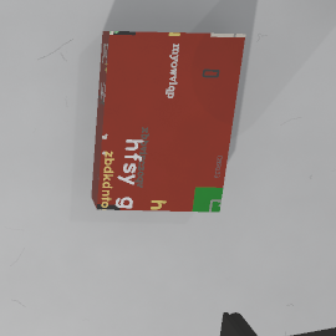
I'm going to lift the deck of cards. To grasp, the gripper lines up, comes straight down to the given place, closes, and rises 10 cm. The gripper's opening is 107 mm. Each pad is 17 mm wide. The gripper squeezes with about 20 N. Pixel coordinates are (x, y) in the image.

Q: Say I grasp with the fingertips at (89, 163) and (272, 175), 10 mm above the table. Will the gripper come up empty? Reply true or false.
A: false
